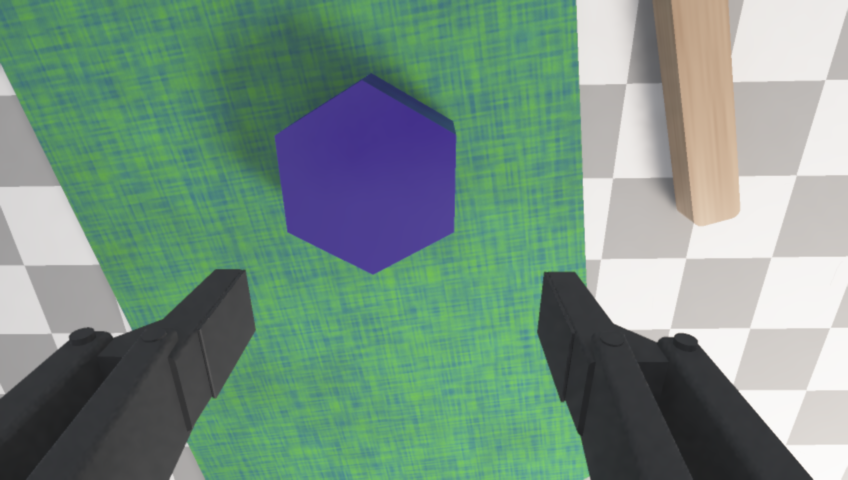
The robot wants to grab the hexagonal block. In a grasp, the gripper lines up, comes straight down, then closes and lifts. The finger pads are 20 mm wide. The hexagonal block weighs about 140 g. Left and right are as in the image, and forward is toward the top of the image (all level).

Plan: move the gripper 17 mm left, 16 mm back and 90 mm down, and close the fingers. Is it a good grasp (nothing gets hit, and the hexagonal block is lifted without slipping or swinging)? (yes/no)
yes

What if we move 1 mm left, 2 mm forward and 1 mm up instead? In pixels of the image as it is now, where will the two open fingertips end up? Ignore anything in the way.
(246, 297) and (539, 299)

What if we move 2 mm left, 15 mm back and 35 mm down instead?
(285, 286) and (510, 288)
